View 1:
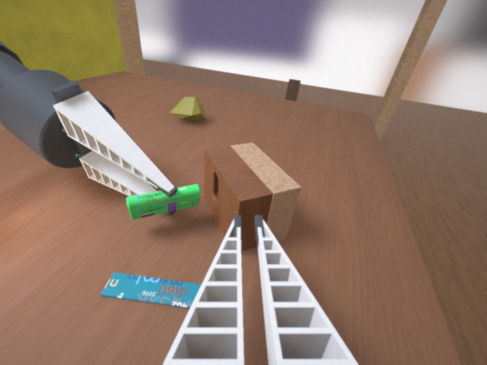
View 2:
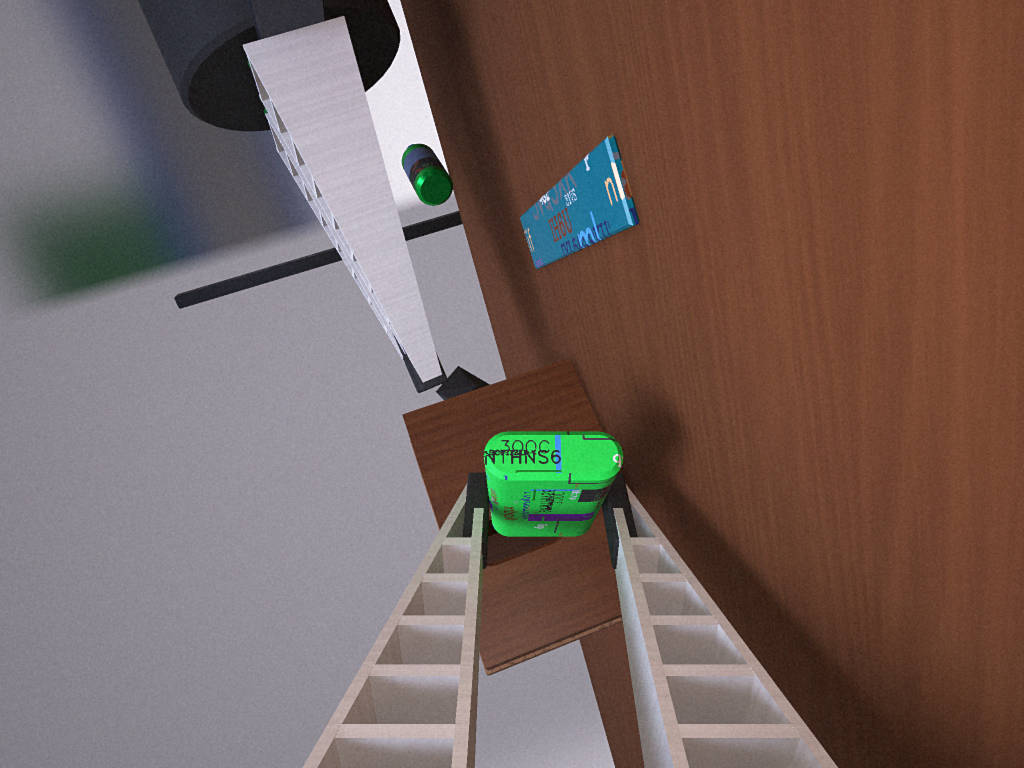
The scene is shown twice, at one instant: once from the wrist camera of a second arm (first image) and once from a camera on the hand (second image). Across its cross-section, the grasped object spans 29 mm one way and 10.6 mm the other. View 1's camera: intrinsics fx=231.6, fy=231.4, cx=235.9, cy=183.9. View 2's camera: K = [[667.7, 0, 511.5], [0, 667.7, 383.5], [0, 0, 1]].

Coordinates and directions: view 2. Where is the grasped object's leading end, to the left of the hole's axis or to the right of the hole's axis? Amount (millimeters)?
Right, 6.8 mm

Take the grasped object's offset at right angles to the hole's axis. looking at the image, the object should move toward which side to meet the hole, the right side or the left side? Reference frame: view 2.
the left side

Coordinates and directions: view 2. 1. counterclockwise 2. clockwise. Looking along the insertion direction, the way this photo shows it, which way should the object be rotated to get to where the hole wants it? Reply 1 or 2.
1

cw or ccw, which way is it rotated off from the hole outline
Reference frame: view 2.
cw

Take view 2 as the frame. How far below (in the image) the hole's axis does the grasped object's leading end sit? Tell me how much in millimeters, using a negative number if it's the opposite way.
-0.2
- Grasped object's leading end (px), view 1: (198, 195)
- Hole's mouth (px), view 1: (215, 187)
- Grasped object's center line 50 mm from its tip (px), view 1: (142, 206)
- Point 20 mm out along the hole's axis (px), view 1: (194, 191)
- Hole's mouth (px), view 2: (517, 531)
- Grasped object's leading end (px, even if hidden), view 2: (541, 518)
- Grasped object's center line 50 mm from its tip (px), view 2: (551, 468)
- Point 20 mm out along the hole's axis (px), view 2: (518, 516)
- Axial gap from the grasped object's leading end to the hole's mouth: 15.9 mm
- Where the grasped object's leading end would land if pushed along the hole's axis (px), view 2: (539, 530)
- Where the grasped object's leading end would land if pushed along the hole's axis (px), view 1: (214, 191)
